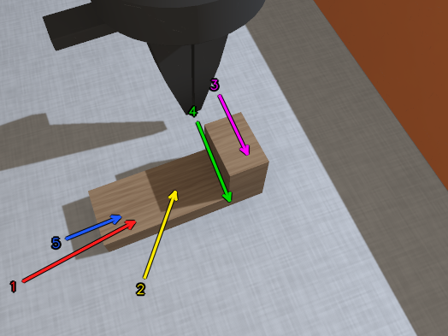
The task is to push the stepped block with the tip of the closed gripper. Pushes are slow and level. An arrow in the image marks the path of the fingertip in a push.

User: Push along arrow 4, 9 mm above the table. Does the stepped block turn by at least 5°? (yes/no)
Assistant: yes

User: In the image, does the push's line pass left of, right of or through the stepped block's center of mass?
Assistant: Right of it

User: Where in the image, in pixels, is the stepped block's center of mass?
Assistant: [195, 179]

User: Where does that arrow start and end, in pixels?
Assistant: From [197, 122] to [229, 200]
